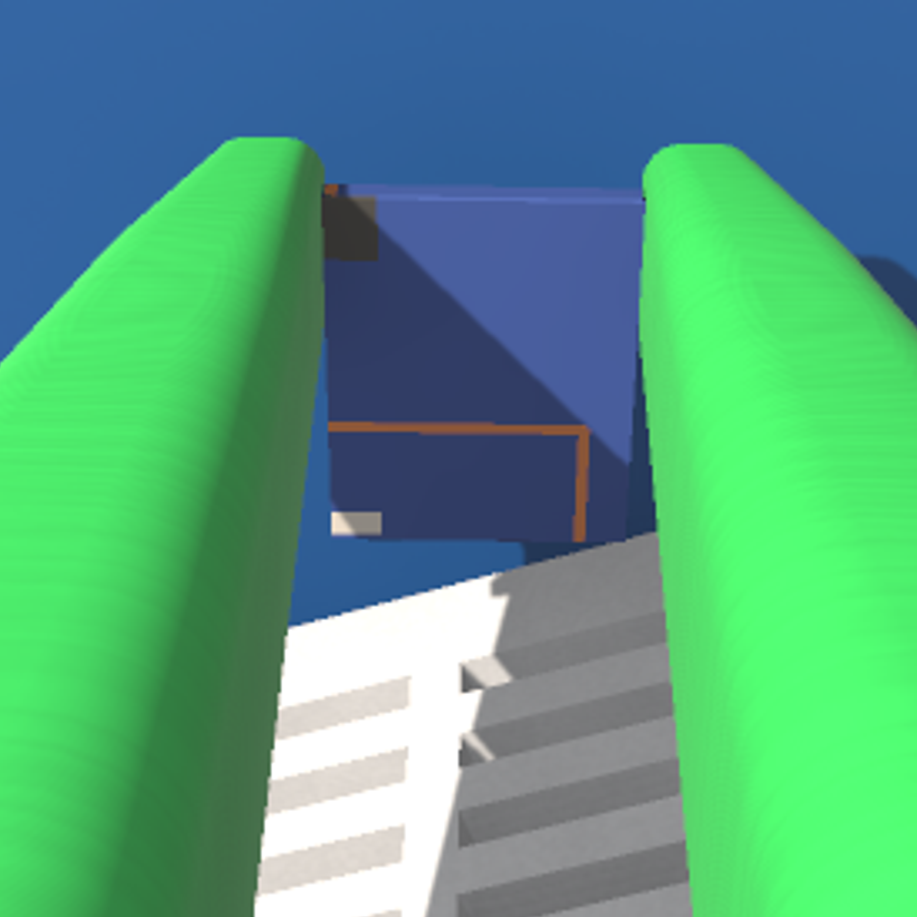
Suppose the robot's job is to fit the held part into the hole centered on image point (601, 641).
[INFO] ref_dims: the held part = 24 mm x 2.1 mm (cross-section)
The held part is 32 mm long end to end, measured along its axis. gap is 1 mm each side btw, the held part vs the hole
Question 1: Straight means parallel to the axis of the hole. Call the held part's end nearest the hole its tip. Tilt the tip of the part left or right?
Right

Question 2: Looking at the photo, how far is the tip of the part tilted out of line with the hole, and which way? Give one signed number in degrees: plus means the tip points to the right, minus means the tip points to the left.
-20°

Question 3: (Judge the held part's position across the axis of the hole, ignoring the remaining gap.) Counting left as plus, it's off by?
5.9 mm

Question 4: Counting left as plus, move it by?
-5.9 mm
